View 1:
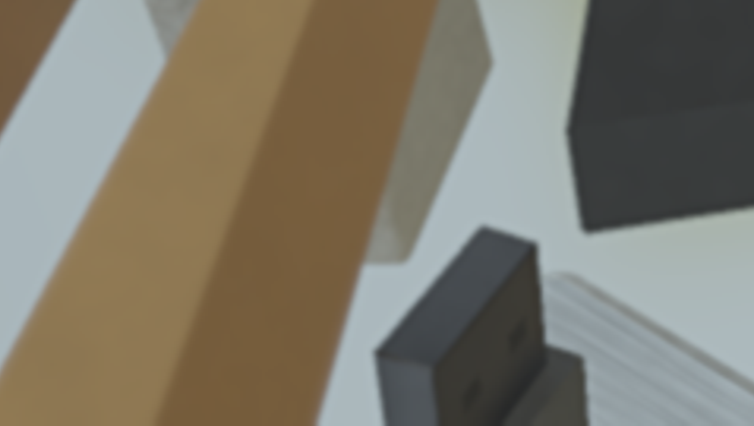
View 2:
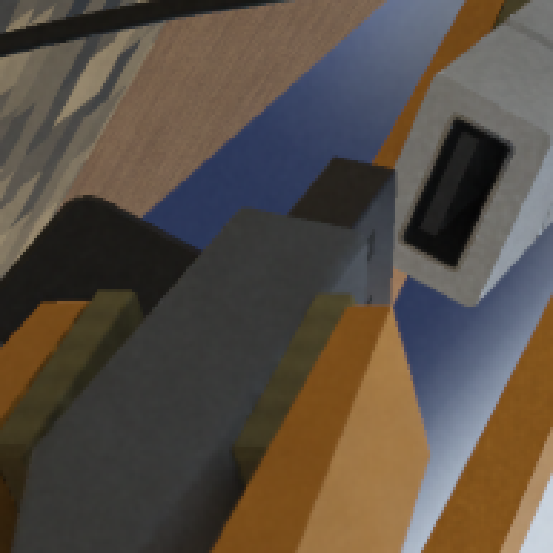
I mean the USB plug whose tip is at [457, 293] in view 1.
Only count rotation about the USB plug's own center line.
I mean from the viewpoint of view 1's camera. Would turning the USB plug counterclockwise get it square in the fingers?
no
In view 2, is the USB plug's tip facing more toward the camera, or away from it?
away
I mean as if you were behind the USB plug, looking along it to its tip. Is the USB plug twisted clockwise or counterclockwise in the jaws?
clockwise
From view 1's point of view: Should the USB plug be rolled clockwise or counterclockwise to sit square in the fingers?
clockwise
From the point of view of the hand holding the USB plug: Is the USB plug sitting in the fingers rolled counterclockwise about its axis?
no
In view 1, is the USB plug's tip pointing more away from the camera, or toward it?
toward
